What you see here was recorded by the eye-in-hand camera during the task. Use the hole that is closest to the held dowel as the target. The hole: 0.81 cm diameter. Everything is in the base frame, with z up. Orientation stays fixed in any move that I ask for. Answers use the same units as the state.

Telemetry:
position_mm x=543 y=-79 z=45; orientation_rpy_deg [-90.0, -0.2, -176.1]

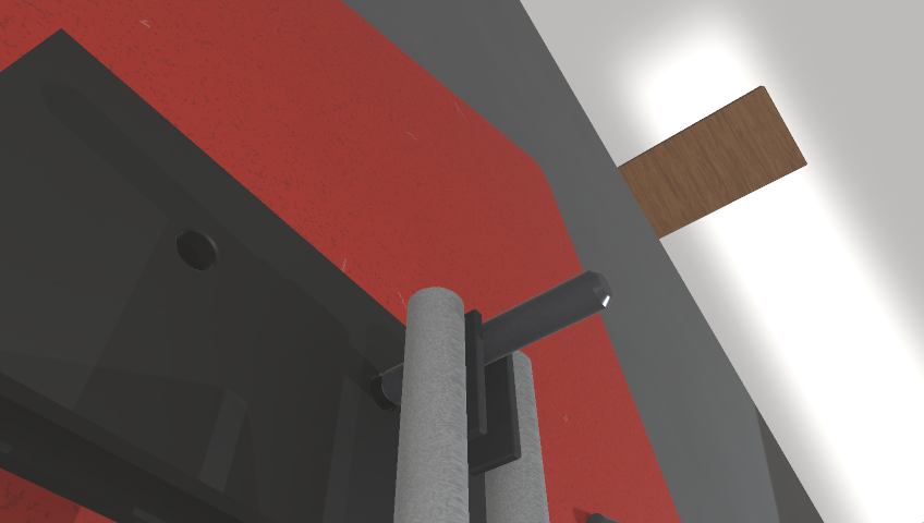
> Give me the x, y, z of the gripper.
x=543 y=-79 z=45
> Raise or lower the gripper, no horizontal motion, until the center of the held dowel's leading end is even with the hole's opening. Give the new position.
x=543 y=-79 z=44
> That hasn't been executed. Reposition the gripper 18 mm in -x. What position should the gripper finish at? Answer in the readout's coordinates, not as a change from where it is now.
x=525 y=-79 z=45
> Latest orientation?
[-90.0, -0.2, -176.1]
